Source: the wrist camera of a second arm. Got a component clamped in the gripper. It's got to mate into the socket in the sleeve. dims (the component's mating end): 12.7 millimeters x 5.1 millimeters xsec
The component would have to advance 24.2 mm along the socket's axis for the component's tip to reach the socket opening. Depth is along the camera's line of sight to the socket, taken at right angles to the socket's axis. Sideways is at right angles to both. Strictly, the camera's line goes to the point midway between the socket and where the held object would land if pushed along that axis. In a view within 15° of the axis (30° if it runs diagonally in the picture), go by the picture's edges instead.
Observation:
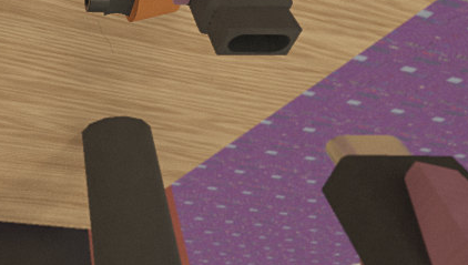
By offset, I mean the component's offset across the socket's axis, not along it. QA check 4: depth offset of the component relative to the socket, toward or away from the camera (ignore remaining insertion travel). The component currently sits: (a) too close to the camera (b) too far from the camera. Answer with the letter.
b

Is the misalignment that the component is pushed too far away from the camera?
Yes

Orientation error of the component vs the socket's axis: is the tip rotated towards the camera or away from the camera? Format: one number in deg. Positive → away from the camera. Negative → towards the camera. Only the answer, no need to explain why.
+8.2

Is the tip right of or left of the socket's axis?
Right

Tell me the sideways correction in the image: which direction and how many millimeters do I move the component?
Left, 6.7 mm

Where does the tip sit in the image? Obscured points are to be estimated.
(361, 144)

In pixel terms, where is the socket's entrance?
(258, 43)

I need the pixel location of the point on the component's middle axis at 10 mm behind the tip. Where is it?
(401, 196)

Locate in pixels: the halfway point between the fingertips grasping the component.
(399, 200)

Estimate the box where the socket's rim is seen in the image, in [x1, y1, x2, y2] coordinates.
[227, 34, 290, 52]

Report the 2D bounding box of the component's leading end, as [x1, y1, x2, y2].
[325, 134, 397, 153]

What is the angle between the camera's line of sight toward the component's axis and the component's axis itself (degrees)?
58.8°

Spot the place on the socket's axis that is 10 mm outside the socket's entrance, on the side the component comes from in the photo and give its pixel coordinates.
(278, 79)

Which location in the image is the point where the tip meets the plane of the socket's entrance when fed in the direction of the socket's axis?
(297, 44)
